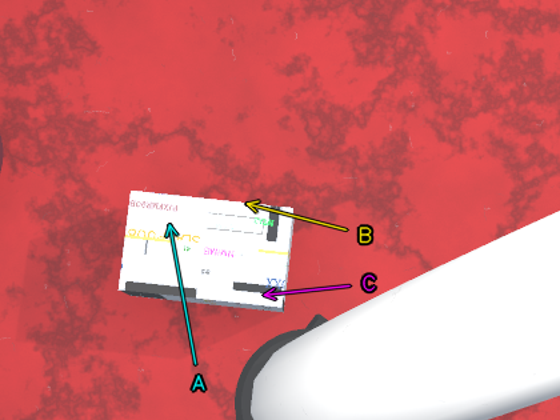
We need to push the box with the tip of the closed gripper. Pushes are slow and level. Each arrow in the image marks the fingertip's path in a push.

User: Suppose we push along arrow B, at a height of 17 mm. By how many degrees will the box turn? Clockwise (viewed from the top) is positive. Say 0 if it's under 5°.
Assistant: -25

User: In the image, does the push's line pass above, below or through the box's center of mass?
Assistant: Above it

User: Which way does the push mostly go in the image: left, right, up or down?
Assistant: left

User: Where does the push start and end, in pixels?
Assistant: From [346, 230] to [247, 203]
